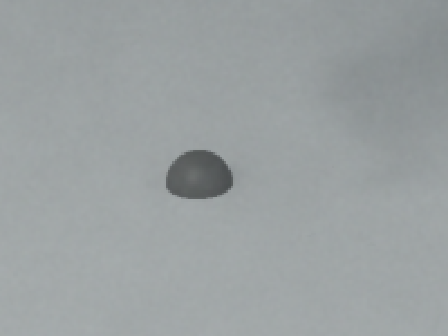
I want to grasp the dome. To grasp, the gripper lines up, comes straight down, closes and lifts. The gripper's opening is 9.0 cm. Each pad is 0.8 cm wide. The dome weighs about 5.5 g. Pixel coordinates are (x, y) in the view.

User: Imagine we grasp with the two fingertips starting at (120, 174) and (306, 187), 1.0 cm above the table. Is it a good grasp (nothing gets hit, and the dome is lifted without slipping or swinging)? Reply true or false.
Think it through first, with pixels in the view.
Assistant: Way in: clear.
The fingers overlap it by 0.3 cm from their tips.
They only catch its edge, so the first finger pushes it aside.
Answer: false
